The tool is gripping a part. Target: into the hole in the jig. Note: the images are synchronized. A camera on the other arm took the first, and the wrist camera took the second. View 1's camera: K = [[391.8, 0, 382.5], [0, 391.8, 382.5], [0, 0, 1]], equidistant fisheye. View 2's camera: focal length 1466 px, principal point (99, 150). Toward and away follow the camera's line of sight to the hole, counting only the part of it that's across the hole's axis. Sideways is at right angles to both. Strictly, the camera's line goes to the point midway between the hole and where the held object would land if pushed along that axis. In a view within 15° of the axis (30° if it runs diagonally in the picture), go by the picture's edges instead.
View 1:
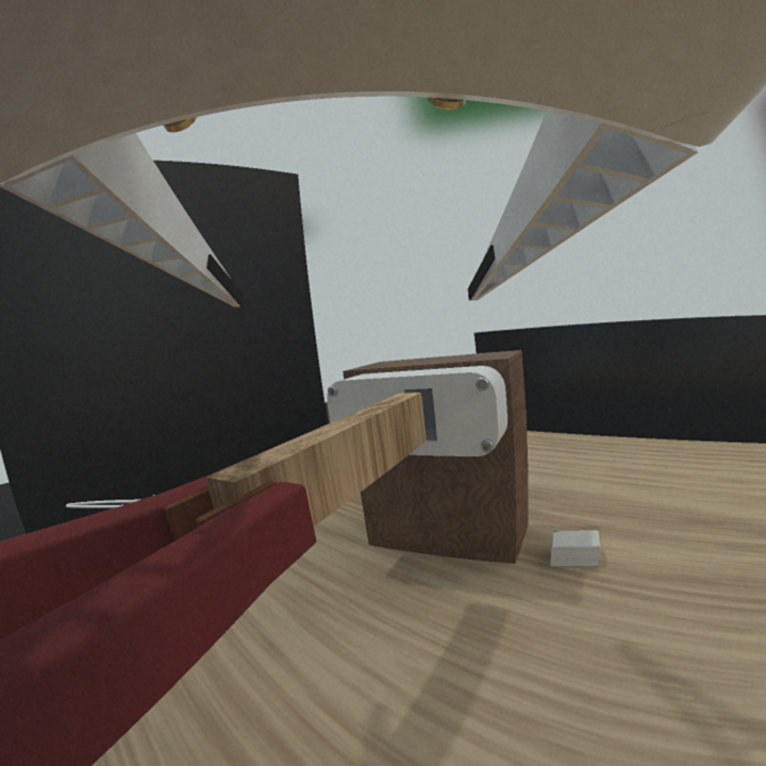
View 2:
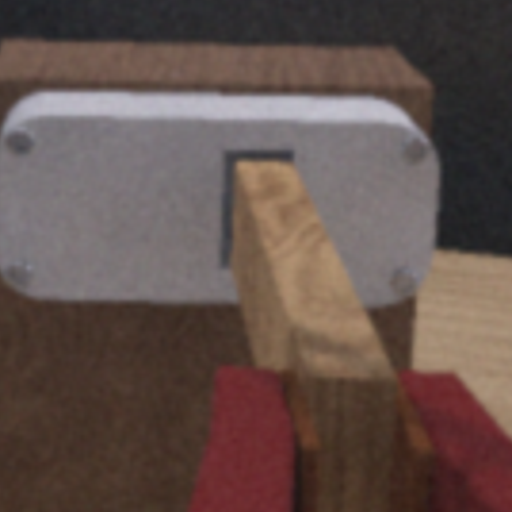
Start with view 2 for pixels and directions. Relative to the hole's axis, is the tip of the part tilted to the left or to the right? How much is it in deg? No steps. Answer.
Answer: 0 degrees

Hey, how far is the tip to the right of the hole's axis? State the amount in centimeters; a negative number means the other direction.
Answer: 0.1

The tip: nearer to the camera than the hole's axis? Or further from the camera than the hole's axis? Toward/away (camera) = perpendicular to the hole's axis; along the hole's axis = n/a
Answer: Nearer

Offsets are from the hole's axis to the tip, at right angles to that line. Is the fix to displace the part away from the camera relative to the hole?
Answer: Yes

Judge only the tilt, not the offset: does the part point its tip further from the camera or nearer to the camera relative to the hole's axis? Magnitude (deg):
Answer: 0 degrees
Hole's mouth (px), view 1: (420, 415)
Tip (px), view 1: (412, 417)
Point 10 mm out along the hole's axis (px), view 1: (412, 420)
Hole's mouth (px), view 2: (256, 210)
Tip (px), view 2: (261, 216)
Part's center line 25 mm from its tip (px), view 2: (276, 257)
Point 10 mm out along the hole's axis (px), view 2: (261, 224)
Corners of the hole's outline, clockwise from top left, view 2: (224, 149), (294, 150), (288, 270), (219, 269)
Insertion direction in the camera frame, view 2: [0.00, -0.25, 0.97]
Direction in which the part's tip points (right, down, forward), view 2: [0.00, -0.25, 0.97]
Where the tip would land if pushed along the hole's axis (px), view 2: (257, 203)
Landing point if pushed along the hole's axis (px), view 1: (420, 412)

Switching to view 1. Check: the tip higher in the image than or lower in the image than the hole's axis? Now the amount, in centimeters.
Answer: 0.1 cm higher

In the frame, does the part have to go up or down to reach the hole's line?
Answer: It has to go down in the frame.
